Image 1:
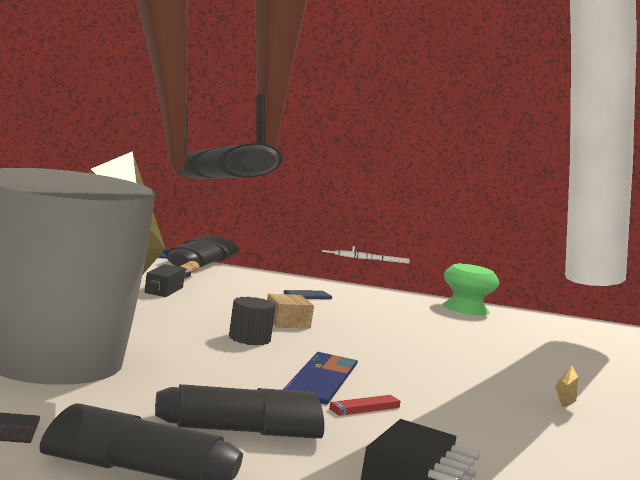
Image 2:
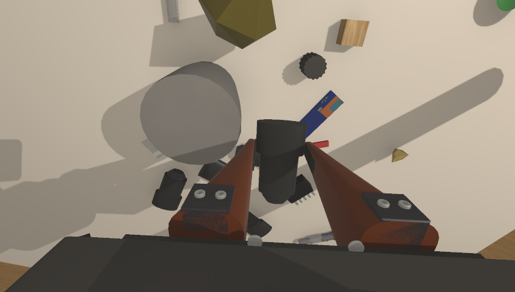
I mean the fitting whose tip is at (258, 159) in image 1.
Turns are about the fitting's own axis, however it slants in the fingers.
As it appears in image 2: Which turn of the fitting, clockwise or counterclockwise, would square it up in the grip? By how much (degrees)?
Counterclockwise, 5°
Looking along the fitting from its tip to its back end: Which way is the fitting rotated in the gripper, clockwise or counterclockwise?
Counterclockwise
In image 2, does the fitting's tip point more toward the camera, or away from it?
Away
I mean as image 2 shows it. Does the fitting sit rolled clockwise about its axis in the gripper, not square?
Yes
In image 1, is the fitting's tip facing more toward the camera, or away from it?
Toward
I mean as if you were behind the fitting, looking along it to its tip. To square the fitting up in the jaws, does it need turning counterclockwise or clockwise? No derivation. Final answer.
Counterclockwise
